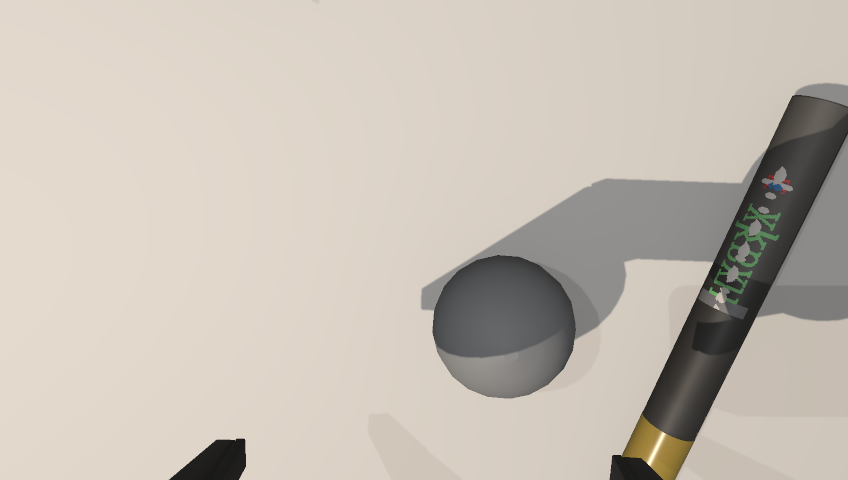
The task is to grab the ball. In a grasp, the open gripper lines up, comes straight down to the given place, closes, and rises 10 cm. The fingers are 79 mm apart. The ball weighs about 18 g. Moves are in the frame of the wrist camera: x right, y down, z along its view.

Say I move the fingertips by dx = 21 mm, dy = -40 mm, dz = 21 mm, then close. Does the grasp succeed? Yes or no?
No

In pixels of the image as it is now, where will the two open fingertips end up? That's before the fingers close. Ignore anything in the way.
(353, 264) and (667, 276)

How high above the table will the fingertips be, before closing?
29 mm

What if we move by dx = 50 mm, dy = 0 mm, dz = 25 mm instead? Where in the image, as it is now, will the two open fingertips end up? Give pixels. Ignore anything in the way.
(467, 418) and (774, 431)
